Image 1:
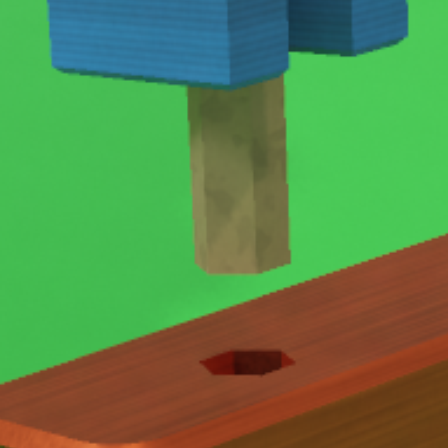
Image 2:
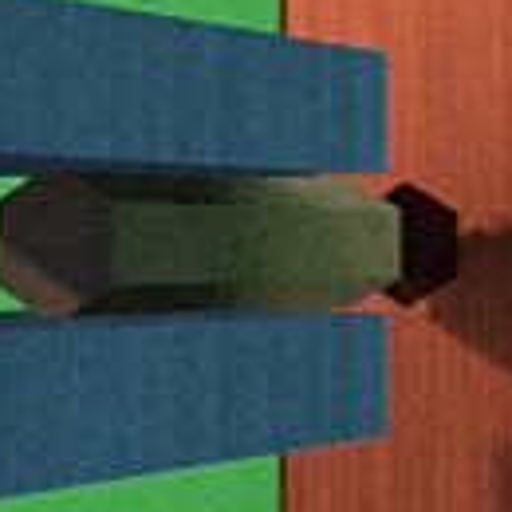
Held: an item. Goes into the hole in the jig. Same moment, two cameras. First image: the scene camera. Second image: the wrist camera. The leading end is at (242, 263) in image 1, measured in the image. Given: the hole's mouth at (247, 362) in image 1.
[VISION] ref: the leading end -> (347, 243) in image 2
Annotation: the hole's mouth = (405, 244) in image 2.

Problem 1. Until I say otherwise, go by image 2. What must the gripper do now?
It's lined up and straight, so push it straight in.
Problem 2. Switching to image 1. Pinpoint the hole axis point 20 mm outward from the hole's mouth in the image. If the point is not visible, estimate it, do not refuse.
(236, 136)
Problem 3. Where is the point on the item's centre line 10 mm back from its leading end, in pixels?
(237, 149)
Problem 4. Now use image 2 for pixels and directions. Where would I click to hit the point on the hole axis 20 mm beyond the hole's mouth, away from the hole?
(269, 244)
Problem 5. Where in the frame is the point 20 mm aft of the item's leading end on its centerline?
(195, 243)
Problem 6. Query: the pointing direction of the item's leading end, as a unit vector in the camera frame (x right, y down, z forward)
[0.48, -0.01, 0.88]
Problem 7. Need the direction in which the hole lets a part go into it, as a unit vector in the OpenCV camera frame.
[0.47, -0.01, 0.88]
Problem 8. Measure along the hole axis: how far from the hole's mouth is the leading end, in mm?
8.9 mm
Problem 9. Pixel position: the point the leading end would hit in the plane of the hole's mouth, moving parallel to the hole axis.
(405, 243)
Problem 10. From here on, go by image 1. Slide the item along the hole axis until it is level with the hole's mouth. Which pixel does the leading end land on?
(247, 362)
